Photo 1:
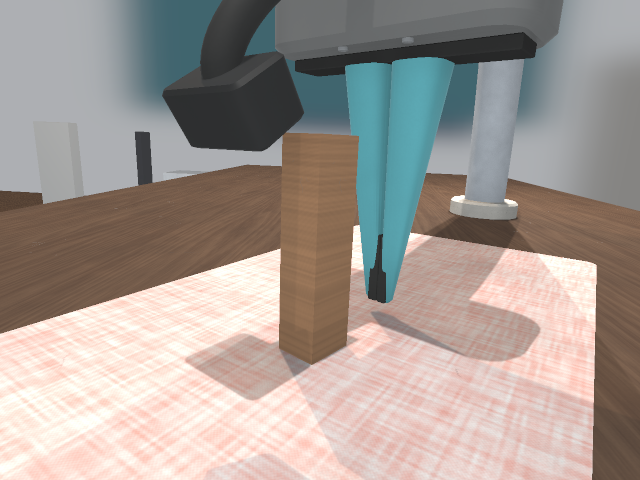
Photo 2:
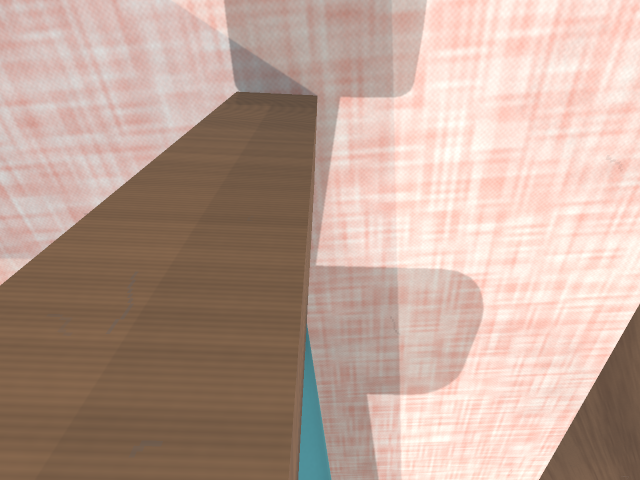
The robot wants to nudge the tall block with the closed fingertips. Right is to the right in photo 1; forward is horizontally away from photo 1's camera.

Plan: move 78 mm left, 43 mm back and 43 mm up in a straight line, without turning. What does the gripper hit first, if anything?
The tall block
